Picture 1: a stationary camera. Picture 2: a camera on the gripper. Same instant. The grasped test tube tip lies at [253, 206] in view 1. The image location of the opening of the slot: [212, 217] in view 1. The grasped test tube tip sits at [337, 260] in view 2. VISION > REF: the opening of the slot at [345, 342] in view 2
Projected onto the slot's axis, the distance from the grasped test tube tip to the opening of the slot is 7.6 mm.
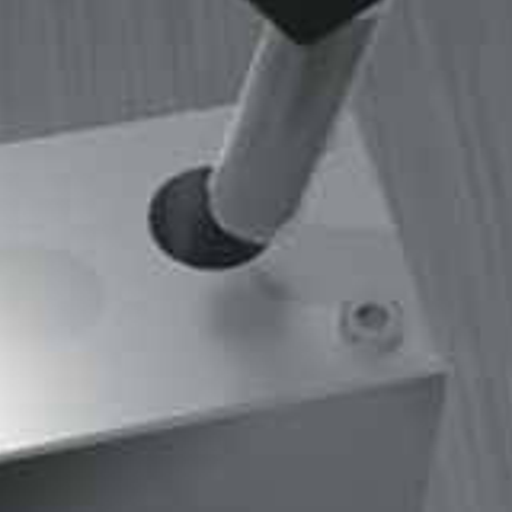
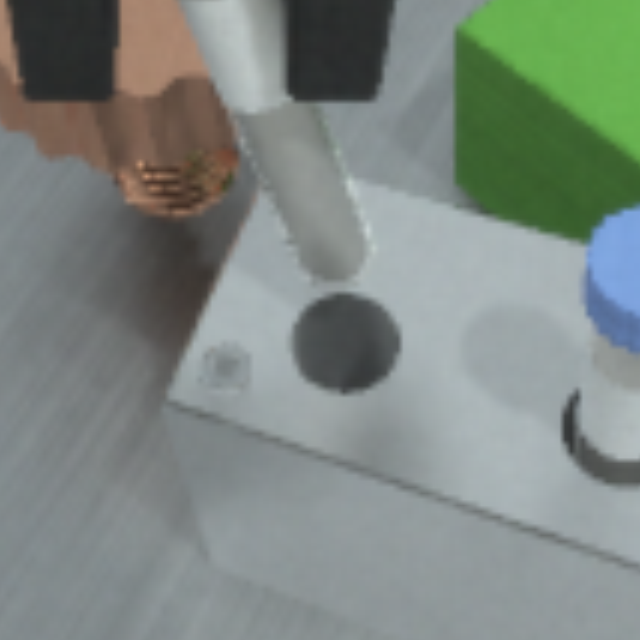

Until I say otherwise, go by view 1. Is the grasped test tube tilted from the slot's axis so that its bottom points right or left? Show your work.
Bottom at [253, 206]
10 mm back along its center line: [281, 134]
If it were straight, that would be at [257, 134]
The difference has a component of 24.1 px right
At about 12.0 px/mm, that's 24.1 / 12.0 = 2.0 mm
Its upper end leans asin(2.0 / 10) = 12° that way, so its bottom points left
Final answer: left
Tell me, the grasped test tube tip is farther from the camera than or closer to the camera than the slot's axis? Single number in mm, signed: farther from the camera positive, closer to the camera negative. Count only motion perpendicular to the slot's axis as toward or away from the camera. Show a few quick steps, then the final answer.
View 1: bottom at [253, 206], slot at [212, 217]
View 2: bottom at [337, 260], slot at [345, 342]
Let g be the gap along the axis, d the offset away from view 1's camera, and s the offset to the right in view 1
s ≈ 3.5 mm
In view 1 it looks 1.1 mm out along the axis: 0.6 g + 0.8 d - 0.01 s = 1.1
In view 2 it looks 8.4 mm out along the axis: 0.46 g - 0.66 d + 0.59 s = 8.4
Solving: g = 7.6 mm, d = -4.3 mm
Final answer: -4.3
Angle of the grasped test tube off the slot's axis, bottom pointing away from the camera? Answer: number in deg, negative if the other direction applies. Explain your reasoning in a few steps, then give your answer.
Bottom at [253, 206]
10 mm back along its center line: [281, 134]
If it were straight, that would be at [257, 134]
The difference has a component of 2.8 px farther from the camera
At about 9.37 px/mm, that's 2.8 / 9.37 = 0.3 mm
Its upper end leans asin(0.3 / 10) = 2° that way, so its bottom points closer to the camera
Final answer: -2
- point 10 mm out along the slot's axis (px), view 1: [215, 148]
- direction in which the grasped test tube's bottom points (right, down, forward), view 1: [-0.27, 0.64, 0.72]
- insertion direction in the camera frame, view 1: [-0.07, 0.64, 0.77]
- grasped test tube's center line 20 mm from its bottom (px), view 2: [288, 140]
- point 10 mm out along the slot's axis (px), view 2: [339, 296]
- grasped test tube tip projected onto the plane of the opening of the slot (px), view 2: [341, 295]
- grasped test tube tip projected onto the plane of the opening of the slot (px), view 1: [250, 257]
